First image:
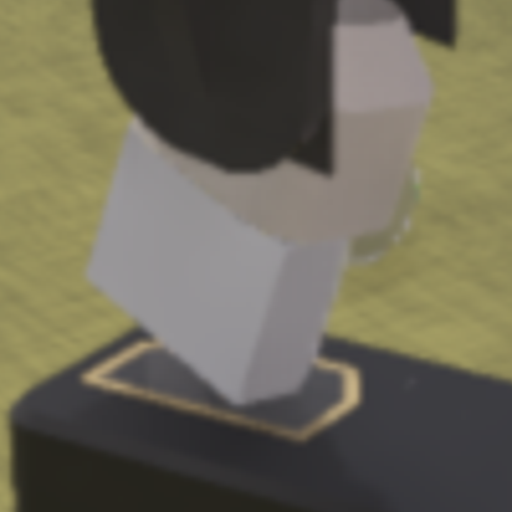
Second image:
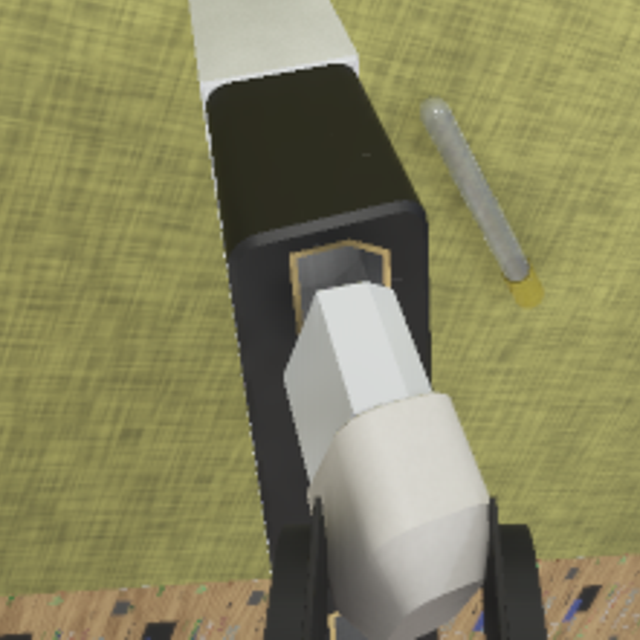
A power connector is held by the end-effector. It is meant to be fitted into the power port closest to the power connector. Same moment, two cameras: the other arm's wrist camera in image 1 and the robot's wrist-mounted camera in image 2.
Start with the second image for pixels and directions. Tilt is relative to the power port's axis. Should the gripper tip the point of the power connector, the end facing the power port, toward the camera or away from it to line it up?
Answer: Away from it

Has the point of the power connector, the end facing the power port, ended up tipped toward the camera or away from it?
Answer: Toward the camera

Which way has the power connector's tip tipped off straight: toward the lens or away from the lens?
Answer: Toward the lens, by 17°.

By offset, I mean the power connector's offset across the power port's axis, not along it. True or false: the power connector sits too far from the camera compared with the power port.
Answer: False

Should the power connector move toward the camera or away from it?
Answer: away

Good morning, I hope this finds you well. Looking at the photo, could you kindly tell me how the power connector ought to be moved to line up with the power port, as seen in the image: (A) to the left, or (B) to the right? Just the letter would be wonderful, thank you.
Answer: B

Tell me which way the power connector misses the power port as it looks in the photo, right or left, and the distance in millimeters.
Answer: Left, 1.7 millimeters

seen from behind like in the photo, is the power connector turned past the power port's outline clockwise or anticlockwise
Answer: clockwise

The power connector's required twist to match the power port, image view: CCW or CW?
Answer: CCW

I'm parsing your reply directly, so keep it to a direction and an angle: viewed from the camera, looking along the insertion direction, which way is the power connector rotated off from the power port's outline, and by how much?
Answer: clockwise 14°
